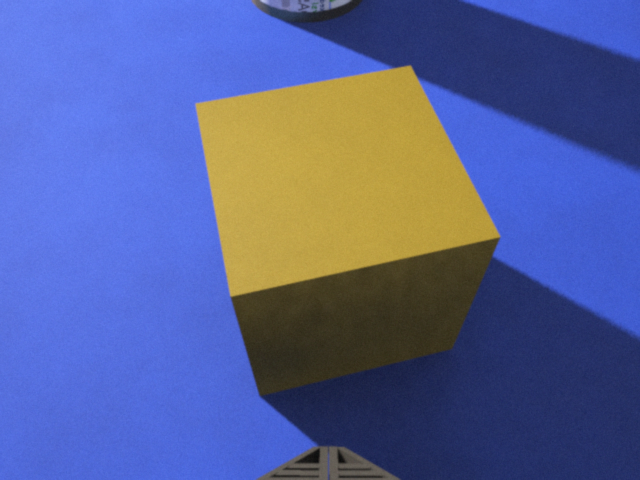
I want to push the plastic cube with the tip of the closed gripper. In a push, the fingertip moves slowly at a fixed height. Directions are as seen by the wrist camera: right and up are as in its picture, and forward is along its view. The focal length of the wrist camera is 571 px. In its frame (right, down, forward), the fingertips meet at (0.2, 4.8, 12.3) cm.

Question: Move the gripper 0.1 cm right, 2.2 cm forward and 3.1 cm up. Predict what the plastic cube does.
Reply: It slides along with almost no turn.
